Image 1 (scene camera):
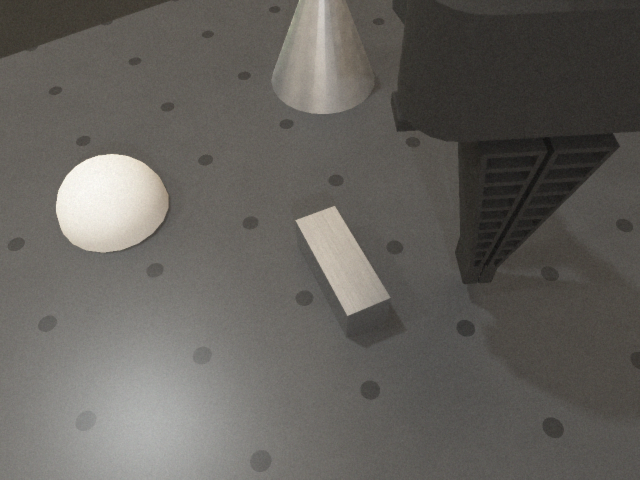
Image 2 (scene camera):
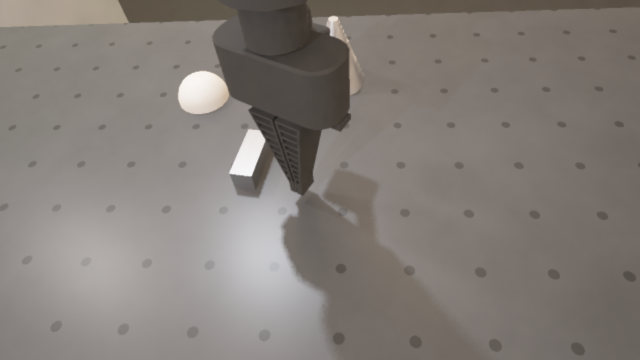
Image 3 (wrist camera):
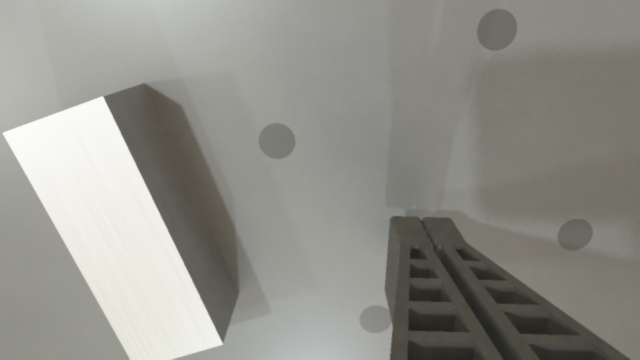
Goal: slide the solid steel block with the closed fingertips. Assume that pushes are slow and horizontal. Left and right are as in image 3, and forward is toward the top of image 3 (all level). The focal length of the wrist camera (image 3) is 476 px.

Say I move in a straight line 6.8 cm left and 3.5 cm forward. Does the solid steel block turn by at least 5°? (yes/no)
yes

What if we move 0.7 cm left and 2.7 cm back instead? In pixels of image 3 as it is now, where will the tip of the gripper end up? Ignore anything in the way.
[382, 352]
